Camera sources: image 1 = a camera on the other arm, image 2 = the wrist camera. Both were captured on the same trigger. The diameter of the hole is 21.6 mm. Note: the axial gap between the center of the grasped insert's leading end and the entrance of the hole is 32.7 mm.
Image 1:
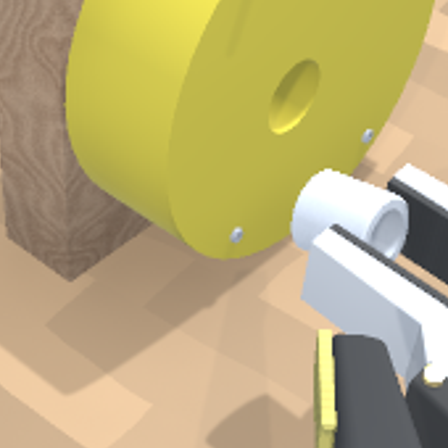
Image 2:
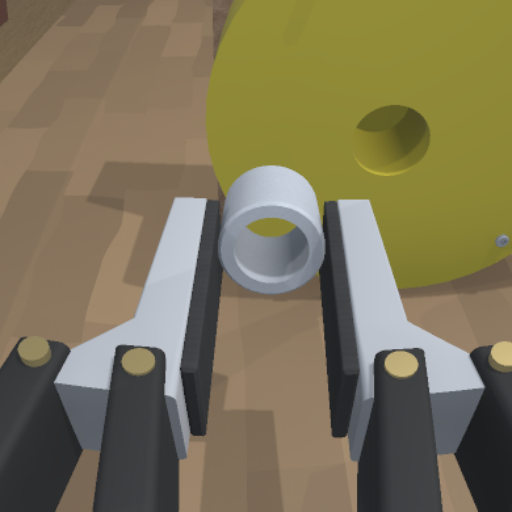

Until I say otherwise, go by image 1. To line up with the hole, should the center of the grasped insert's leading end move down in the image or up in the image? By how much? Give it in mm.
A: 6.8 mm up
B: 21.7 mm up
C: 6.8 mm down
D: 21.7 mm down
B
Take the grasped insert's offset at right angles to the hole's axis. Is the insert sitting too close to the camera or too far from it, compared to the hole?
Too close
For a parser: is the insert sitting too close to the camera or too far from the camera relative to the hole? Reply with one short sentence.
It is too close to the camera.
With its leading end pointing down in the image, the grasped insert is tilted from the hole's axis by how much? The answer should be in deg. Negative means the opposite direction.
8
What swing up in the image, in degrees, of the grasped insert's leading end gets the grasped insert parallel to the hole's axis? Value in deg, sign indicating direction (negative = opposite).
8
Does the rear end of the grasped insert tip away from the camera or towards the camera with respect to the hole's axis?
Towards
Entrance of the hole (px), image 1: [294, 96]
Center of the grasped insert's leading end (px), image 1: [317, 210]
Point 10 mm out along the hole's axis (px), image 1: [324, 113]
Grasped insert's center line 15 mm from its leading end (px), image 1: [369, 230]
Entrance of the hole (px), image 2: [391, 141]
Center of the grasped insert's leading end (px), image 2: [271, 208]
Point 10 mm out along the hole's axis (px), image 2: [398, 160]
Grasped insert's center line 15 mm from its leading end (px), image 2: [271, 239]
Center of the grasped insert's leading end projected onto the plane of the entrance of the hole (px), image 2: [271, 137]
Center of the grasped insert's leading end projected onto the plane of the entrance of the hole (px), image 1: [214, 148]
